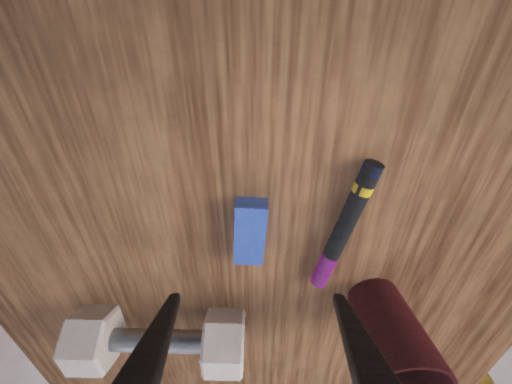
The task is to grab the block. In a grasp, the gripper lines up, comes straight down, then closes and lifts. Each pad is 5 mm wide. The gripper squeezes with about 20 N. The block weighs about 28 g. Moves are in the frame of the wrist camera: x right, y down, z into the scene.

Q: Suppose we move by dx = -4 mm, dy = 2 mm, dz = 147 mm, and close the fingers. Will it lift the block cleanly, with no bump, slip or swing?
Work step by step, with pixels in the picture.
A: Open fingertips: (217, 242) and (287, 242)
Their height above the table: 8 mm
Way in: clear.
The fingers overlap it by 9 mm from their tips.
Width at the pads: 27 mm
Once gripped, the pads press on it head-on.
Weight: about 28 g
Center of mass: (249, 232), 13 mm horizontally from the middle of where it's gripped
The pads can hold that.
Answer: Yes.
